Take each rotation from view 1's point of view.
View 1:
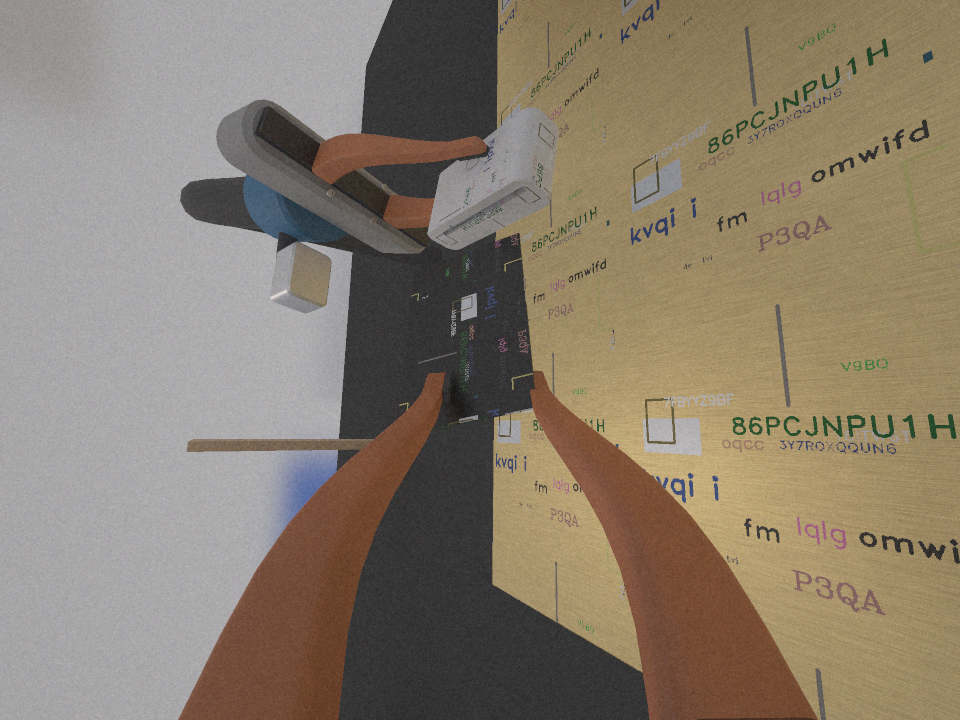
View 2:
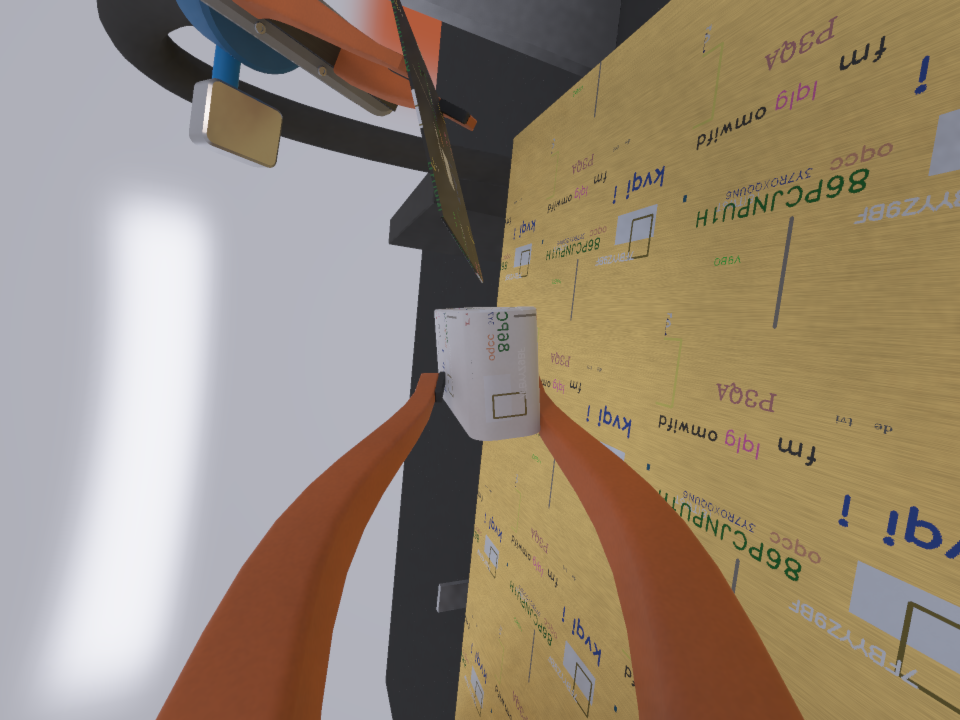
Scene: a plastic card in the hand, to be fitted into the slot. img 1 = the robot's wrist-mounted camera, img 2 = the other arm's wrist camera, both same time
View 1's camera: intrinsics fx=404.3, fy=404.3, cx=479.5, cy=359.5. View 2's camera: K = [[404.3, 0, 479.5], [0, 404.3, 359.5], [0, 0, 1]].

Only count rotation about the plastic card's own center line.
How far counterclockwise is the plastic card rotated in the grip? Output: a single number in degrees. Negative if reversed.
+23
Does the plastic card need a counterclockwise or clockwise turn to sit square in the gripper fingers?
Clockwise
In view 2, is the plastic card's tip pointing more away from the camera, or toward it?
Toward
